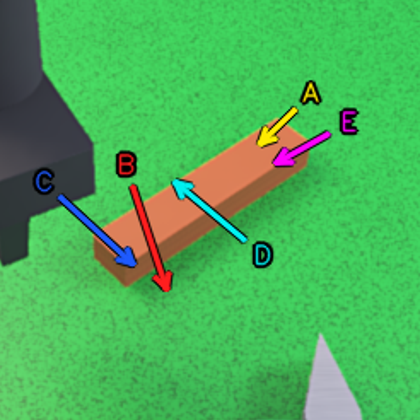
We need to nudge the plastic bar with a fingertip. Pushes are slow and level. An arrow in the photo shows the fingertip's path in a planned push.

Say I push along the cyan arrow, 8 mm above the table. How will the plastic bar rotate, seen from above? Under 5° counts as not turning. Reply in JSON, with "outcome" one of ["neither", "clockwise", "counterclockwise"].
{"outcome": "clockwise"}
